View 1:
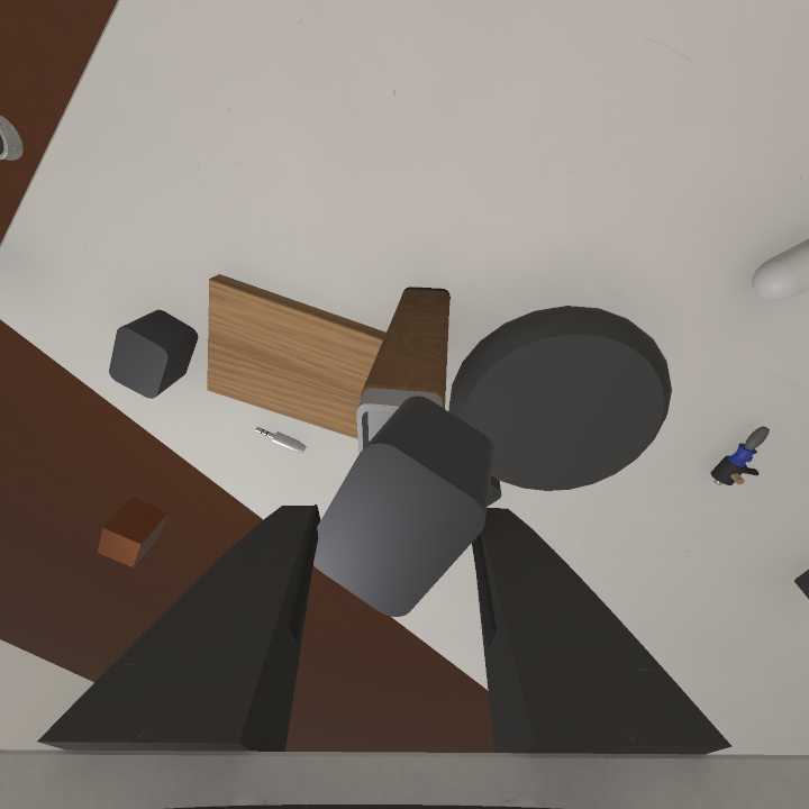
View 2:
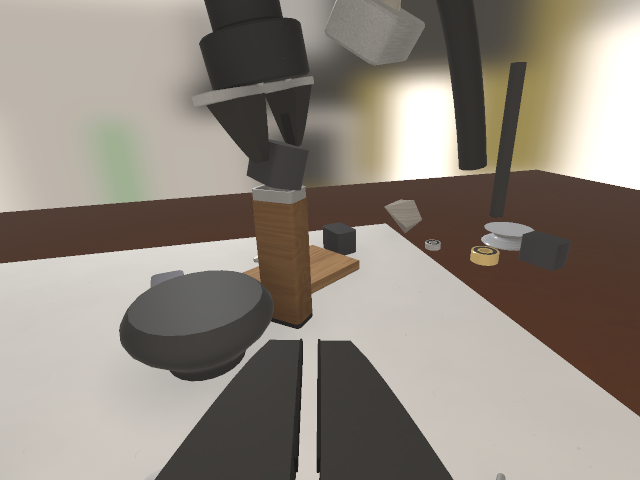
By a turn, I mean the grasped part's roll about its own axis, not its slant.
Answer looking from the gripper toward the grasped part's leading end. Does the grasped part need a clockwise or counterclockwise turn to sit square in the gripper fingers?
Counterclockwise
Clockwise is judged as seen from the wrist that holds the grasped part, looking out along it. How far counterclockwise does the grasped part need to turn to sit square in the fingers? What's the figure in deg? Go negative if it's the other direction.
28
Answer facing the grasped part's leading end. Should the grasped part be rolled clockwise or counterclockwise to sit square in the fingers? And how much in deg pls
Clockwise, 28 degrees
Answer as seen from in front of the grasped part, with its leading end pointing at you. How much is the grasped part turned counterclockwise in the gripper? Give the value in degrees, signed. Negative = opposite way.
28
